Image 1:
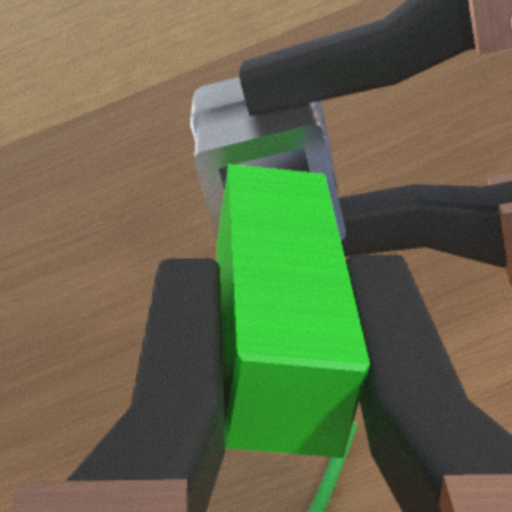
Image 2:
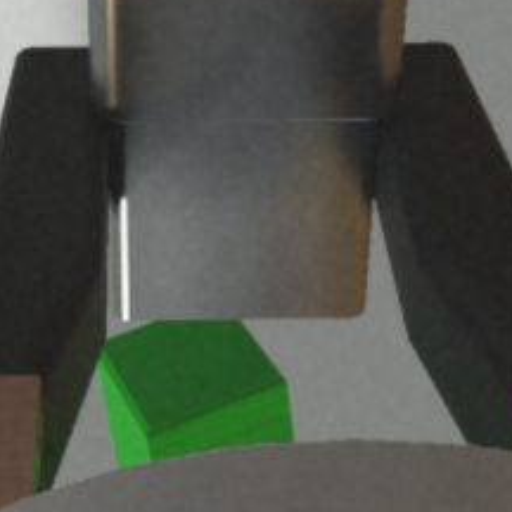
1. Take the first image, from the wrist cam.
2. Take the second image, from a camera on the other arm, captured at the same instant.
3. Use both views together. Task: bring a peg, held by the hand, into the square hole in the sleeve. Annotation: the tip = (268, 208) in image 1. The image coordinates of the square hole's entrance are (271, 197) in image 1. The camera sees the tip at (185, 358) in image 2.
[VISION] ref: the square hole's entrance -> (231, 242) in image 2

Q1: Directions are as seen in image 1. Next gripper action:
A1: Swing the peg's tail end 8 degrees towards the camera, pivoting on its tip. Twist it 22 degrees counterclockwise, as seen from its tail end. Move the peg 1 mm right and 5 mm away from the camera. Then push it straight in.
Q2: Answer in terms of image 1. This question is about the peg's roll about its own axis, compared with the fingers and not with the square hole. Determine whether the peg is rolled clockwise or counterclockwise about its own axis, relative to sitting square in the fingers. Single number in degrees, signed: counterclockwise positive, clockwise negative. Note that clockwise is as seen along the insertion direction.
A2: -8
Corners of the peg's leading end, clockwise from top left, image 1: (231, 166), (319, 175), (304, 248), (220, 240)
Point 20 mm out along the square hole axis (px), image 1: (276, 243)
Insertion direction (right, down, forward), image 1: [0.02, -0.41, 0.91]
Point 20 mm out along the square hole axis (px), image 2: (227, 390)
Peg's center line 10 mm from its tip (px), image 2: (197, 425)
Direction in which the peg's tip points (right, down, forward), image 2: [-0.15, -0.88, -0.45]
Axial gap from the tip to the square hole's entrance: 15 mm
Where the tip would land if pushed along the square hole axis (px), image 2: (186, 242)
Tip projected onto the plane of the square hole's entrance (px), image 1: (265, 175)
